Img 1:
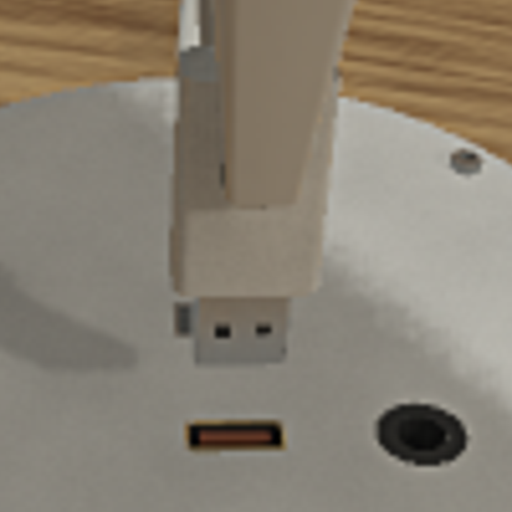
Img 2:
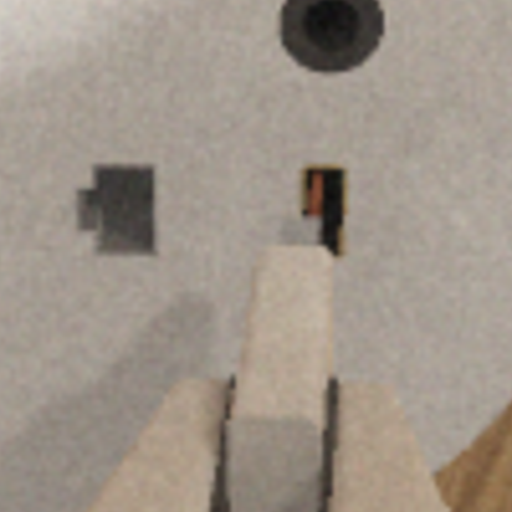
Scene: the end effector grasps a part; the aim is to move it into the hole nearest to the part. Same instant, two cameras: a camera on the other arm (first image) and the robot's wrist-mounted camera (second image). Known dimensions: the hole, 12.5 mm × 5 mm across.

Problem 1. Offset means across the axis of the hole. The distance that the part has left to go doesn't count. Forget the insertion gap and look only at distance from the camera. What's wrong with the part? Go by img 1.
Too far from the camera.
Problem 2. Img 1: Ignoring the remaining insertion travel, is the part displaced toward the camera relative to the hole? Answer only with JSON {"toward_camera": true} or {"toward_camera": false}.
{"toward_camera": false}
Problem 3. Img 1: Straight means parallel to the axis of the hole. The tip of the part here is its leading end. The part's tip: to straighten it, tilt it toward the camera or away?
Away, by 4.6°.
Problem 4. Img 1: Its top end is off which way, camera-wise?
Away from the camera.
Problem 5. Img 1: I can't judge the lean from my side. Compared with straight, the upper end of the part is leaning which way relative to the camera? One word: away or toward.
away
